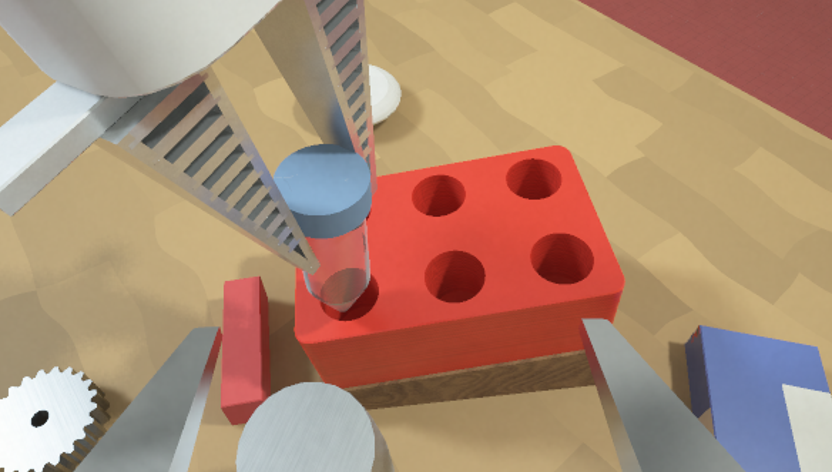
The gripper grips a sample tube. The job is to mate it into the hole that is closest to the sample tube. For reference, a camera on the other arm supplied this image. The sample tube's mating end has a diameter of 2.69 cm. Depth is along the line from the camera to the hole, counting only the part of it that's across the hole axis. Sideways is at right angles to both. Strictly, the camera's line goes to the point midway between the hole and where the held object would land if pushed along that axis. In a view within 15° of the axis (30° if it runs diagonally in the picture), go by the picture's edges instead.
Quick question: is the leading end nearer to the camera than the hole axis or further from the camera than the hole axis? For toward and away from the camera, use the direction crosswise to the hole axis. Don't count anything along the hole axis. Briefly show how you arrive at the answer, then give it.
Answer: Leading end at (342, 305), hole at (349, 293)
Gap along the axis ≈ 2.4 mm
Pushed straight in, it lands at (343, 307)
Its miss has a component of 10.8 px nearer to the camera
Scale that way ≈ 1.9 px/mm
Offset = 10.8 / 1.9 = 5.7 mm
Final answer: Nearer
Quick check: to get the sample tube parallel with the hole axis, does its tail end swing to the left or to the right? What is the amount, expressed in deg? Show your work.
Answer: Leading end at (342, 305)
50 mm back along its center line: (331, 237)
If it were straight, that would be at (313, 239)
The difference has a component of 17.1 px to the right
At about 2.7 px/mm, that's 17.1 / 2.7 = 6.3 mm
Its tail end leans asin(6.3 / 50) = 7° that way, so its leading end points to the left
Final answer: 7 deg left
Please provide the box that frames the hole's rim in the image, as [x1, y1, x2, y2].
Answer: [319, 267, 378, 321]
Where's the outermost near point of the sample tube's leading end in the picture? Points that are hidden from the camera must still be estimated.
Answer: (345, 311)
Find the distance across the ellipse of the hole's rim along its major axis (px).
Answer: 61
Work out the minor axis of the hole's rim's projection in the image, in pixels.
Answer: 51
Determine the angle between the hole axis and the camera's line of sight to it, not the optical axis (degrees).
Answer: 33
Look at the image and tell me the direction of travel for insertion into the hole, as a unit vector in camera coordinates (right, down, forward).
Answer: [0.14, 0.64, 0.75]
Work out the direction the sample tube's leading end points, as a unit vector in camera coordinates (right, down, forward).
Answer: [0.01, 0.66, 0.75]
